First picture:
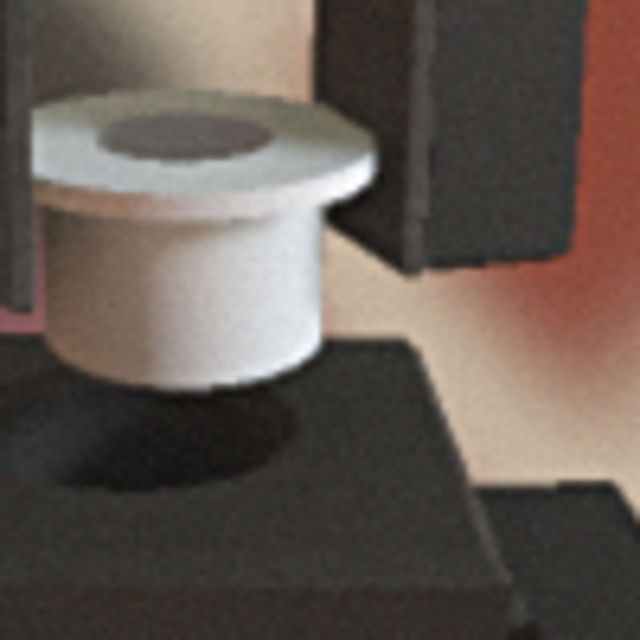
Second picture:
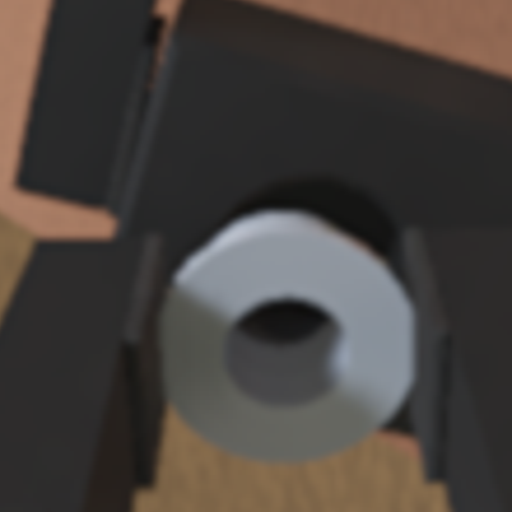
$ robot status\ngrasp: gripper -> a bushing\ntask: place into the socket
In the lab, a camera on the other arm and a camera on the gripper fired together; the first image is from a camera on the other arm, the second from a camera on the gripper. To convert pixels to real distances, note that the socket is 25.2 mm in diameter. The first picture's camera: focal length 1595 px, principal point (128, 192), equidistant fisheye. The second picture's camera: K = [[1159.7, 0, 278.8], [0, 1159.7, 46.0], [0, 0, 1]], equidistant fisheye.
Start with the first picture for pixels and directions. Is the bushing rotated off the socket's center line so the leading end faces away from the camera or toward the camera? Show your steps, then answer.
Leading end at (182, 329)
10 mm back along its center line: (182, 216)
If it were straight, that would be at (184, 214)
The difference has a component of 1.9 px toward the camera
At about 3.16 px/mm, that's 1.9 / 3.16 = 0.6 mm
Its rear end leans asin(0.6 / 10) = 3° that way, so its leading end points away from the camera
=> Away
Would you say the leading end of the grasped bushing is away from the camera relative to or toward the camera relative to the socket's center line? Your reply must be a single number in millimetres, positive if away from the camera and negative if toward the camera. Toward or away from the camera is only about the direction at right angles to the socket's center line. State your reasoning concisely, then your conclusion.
The first picture: leading end at (182, 329), socket at (129, 420)
The second picture: leading end at (281, 295), socket at (313, 270)
Let g be the gap along the axis, d the offset away from the first picture's camera, and s the offset to the right in the first picture
s ≈ 4.4 mm
In the first picture it looks 7.6 mm out along the axis: 0.93 g + 0.38 d - 0.01 s = 7.6
In the second picture it looks 2.9 mm out along the axis: 0.44 g + 0.84 d - 0.31 s = 2.9
Solving: g = 7.8 mm, d = 1.0 mm
=> 1.0
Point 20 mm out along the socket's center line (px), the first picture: (130, 191)
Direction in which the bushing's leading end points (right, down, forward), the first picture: [0.01, 0.95, 0.30]
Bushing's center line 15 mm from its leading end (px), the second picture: (285, 346)
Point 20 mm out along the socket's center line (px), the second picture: (319, 342)
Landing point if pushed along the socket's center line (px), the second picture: (280, 269)
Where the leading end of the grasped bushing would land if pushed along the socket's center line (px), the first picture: (181, 416)
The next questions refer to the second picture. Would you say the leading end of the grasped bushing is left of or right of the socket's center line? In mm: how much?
Left, 4.5 mm
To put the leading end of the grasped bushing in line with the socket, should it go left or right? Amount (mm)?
Right, 4.5 mm
